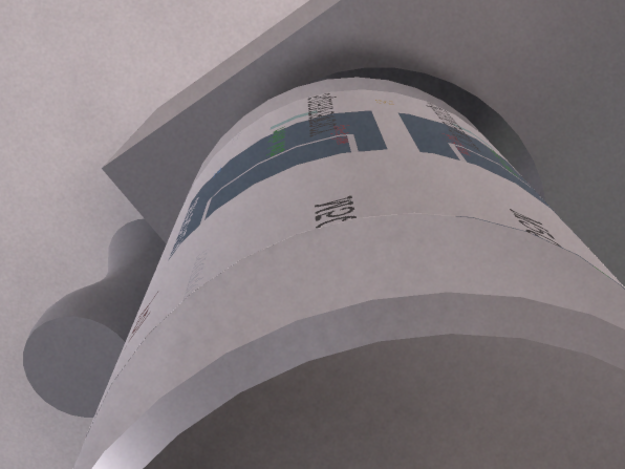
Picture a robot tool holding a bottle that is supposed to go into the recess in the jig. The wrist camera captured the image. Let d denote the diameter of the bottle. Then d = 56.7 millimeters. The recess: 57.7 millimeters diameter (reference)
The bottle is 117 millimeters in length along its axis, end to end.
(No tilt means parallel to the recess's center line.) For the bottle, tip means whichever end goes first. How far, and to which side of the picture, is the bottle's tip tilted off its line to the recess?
8° to the left

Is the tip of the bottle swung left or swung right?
It's swung left.

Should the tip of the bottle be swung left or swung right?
It should be swung right.

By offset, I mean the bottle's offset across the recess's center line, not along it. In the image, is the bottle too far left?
Yes

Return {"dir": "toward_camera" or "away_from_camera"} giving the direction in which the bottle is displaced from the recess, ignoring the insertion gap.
{"dir": "toward_camera"}

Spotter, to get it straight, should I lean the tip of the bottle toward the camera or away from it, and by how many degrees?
Toward the camera, 14°

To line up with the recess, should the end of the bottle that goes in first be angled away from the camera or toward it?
toward
